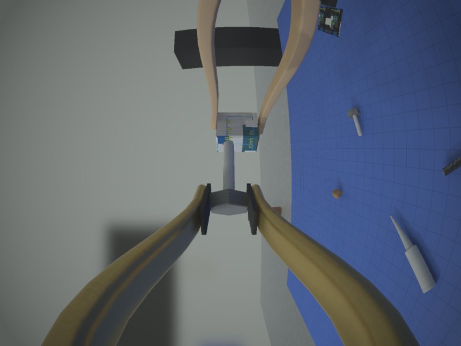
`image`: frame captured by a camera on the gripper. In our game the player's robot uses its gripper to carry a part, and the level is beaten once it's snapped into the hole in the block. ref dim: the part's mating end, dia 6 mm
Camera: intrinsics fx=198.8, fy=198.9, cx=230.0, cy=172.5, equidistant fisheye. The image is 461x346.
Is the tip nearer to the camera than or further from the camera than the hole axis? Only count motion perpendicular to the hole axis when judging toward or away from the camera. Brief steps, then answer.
Tip at (228, 141), hole at (228, 143)
Gap along the axis ≈ 20.8 mm
Pushed straight in, it lands at (228, 114)
Its miss has a component of 28.7 px nearer to the camera
Scale that way ≈ 0.9 px/mm
Offset = 28.7 / 0.9 = 31.9 mm
Final answer: nearer
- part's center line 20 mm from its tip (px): (228, 172)
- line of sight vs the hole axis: 55°
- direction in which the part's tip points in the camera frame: [-0.01, -0.89, 0.45]
